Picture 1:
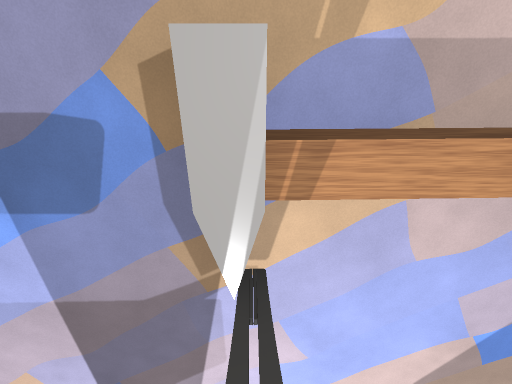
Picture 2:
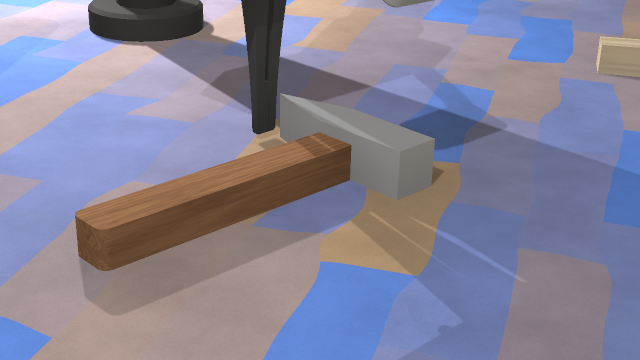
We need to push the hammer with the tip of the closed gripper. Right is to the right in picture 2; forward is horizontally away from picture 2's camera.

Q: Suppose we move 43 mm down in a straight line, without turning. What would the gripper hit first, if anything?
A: The table
